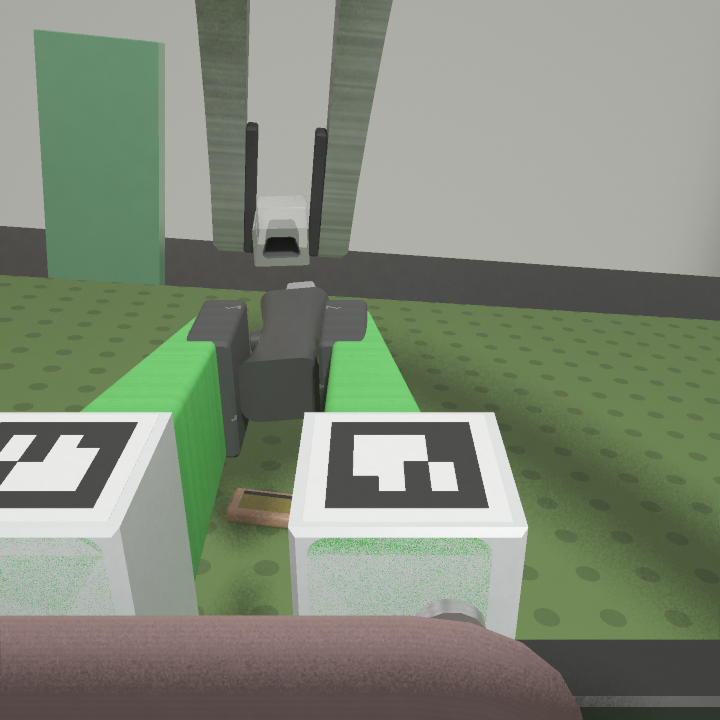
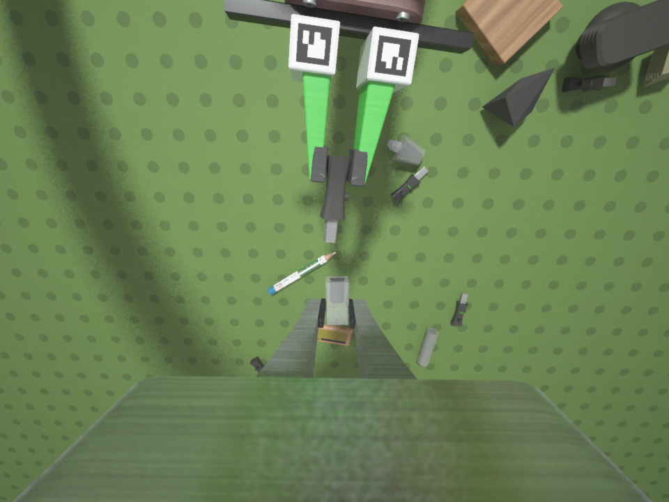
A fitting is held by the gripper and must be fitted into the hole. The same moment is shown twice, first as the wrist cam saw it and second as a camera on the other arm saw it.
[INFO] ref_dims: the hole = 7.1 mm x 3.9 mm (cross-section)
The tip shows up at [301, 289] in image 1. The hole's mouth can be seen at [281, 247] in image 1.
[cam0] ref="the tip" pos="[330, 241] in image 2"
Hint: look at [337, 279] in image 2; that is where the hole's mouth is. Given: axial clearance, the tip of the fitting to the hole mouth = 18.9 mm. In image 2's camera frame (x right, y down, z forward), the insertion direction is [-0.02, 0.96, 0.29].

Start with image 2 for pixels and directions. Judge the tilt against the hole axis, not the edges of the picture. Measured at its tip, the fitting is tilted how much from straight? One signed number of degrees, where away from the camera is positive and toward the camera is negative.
+3°
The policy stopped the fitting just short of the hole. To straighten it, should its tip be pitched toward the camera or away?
Its tip should be pitched toward the camera.
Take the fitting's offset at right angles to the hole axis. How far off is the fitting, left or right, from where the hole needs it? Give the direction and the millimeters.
4.0 mm left
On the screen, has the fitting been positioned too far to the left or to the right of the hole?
It has been positioned too far to the left.
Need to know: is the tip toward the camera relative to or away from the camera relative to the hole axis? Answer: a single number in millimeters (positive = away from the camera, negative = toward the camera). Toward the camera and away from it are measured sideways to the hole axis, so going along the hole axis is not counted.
0.9
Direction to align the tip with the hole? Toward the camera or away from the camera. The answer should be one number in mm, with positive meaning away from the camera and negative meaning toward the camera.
-0.9
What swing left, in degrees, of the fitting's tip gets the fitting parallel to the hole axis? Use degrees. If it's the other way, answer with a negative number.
-5
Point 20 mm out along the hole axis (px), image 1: [279, 286]
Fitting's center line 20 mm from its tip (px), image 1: [292, 333]
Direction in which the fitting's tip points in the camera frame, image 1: [-0.01, -0.42, 0.91]
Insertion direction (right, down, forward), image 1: [-0.09, -0.47, 0.88]
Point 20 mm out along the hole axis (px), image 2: [338, 240]
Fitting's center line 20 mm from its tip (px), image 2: [334, 200]
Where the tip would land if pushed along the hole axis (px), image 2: [329, 278]
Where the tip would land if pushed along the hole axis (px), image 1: [300, 253]
